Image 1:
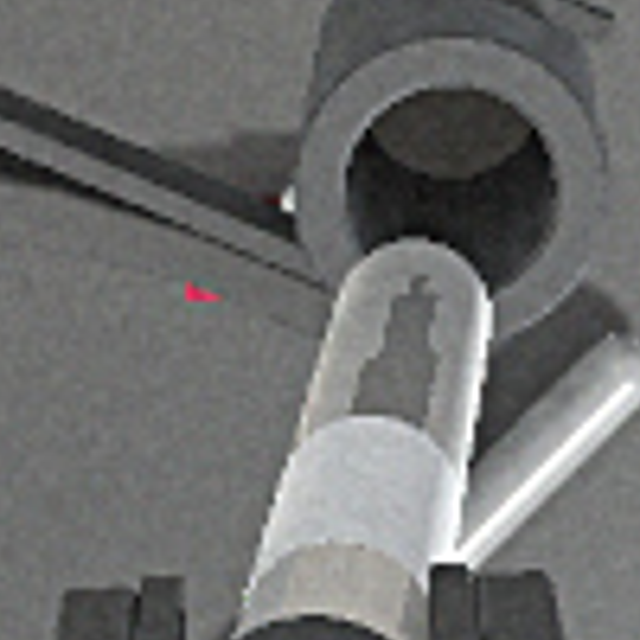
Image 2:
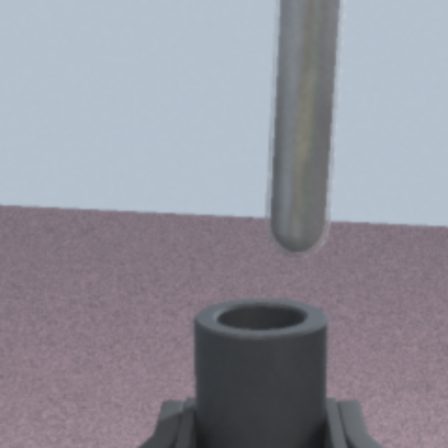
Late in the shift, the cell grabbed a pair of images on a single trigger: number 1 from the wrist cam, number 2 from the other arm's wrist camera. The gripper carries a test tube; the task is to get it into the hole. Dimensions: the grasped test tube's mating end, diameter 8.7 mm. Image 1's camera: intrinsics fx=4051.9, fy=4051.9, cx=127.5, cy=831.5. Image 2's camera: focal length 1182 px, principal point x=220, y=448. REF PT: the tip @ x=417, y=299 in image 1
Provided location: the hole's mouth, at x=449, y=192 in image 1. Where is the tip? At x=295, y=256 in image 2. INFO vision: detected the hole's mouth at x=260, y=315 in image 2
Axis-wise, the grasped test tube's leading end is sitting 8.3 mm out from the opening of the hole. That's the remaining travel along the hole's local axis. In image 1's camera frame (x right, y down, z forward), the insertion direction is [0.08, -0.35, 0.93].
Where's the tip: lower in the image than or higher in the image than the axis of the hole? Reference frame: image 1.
lower
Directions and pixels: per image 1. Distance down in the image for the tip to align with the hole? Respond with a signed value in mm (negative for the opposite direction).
-4
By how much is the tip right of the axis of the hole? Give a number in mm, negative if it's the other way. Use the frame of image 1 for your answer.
-2
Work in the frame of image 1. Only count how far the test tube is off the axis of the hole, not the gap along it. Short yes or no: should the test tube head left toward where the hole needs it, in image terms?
No
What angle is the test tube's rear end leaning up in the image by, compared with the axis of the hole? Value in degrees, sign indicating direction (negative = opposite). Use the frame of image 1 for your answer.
-1.5
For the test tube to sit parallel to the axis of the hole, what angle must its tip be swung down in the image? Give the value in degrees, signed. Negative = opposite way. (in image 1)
1.5
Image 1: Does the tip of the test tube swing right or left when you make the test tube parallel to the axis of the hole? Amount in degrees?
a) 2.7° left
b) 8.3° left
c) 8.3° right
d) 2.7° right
a
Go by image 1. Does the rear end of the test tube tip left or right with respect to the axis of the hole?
left
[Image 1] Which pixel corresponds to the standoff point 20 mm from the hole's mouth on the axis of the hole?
x=448, y=267
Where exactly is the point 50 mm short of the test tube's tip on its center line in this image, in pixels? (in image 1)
x=352, y=575
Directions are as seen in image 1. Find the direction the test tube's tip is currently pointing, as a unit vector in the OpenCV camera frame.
[0.12, -0.37, 0.92]
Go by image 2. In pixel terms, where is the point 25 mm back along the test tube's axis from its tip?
x=306, y=64
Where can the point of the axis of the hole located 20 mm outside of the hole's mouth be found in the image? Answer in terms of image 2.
x=260, y=169
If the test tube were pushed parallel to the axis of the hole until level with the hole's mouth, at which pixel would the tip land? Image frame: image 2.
x=295, y=315
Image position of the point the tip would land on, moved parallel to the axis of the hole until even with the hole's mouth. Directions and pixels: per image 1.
x=418, y=267
